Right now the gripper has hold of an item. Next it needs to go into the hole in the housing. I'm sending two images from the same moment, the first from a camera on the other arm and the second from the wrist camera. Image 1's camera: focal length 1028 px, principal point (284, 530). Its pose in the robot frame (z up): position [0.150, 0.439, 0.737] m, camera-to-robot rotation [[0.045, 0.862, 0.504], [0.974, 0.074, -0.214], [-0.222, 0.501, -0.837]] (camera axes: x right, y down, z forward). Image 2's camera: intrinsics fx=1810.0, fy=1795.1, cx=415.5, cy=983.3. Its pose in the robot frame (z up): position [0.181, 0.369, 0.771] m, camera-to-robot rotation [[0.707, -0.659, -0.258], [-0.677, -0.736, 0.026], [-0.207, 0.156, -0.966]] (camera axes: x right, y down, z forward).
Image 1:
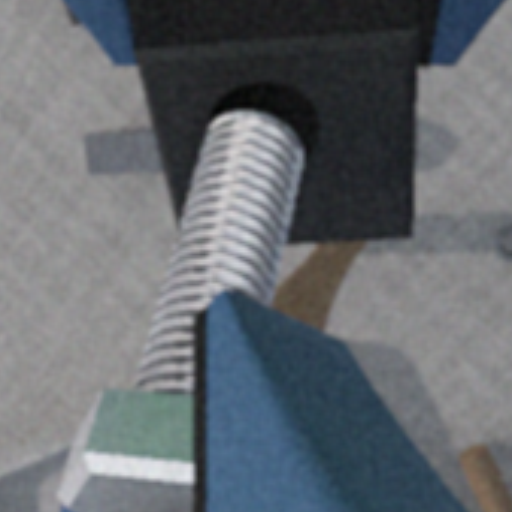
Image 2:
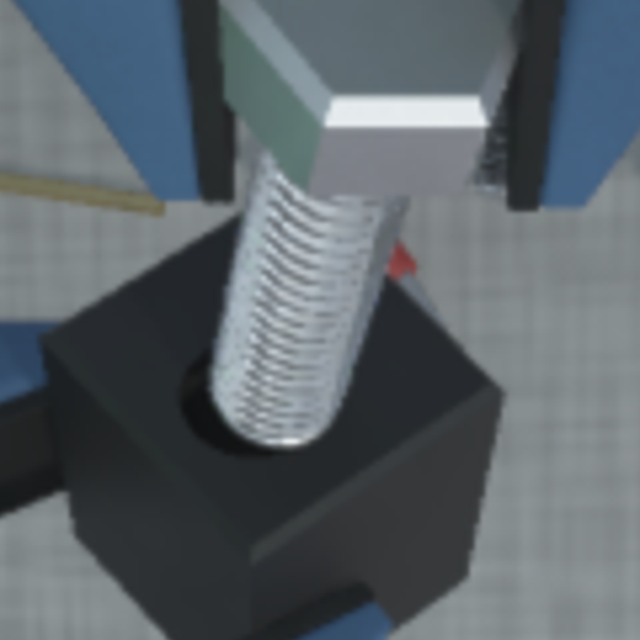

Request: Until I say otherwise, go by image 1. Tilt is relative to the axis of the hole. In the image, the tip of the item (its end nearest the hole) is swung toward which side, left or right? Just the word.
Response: right
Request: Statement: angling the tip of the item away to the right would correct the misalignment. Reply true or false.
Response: false
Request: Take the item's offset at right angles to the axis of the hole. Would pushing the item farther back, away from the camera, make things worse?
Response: Yes
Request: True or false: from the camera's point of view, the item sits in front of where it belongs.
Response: False
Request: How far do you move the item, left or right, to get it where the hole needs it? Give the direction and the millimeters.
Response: 1 mm right
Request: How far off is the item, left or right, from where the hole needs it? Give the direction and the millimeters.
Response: 1 mm left
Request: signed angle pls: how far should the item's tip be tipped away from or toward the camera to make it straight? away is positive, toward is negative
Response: +4°
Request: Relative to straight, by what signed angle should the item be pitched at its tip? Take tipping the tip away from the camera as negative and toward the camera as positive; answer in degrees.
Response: -4°
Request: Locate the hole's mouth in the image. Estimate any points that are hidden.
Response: (264, 129)
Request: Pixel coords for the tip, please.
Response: (254, 148)
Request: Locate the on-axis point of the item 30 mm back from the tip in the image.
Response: (188, 407)
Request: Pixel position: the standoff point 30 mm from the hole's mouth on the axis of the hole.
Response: (255, 379)
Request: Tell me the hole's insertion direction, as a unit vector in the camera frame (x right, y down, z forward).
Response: [0.02, -0.87, 0.48]
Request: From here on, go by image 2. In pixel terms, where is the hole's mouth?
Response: (250, 398)
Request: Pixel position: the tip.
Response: (274, 390)
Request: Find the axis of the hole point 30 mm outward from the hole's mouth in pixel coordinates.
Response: (247, 84)
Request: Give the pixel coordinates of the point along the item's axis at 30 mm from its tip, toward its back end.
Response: (348, 120)
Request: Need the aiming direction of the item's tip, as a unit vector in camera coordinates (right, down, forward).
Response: [-0.22, 0.22, 0.95]
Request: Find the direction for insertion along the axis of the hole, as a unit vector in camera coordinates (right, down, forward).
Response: [-0.08, 0.32, 0.95]
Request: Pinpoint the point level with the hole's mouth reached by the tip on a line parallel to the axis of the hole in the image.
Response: (274, 397)
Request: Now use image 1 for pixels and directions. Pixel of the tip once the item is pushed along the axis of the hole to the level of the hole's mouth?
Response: (255, 142)
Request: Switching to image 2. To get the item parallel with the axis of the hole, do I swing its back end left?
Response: yes
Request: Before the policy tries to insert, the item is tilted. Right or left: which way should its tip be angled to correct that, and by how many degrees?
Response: Right, 8 degrees
